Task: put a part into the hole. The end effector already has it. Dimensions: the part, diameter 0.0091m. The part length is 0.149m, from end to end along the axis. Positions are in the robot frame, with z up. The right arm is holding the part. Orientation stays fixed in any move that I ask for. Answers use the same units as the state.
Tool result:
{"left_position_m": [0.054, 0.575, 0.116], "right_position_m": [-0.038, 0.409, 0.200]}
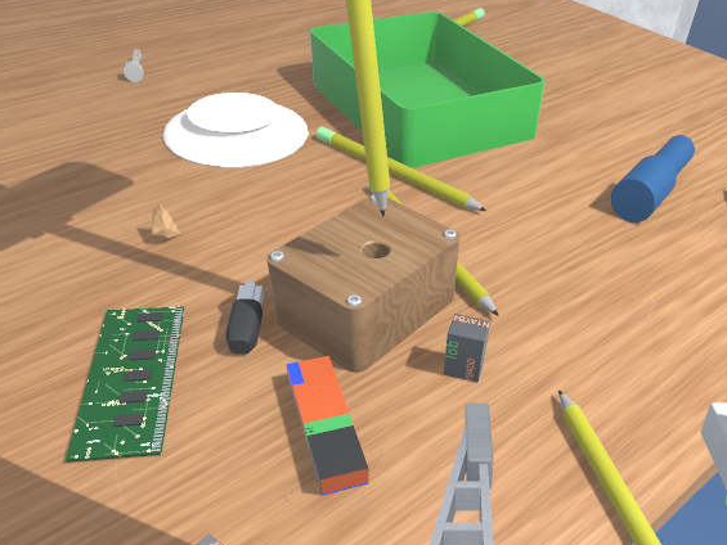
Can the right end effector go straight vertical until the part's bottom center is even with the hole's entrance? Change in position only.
[0.000, 0.000, -0.028]
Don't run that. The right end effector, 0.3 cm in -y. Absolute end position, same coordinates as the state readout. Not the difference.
[-0.038, 0.406, 0.200]
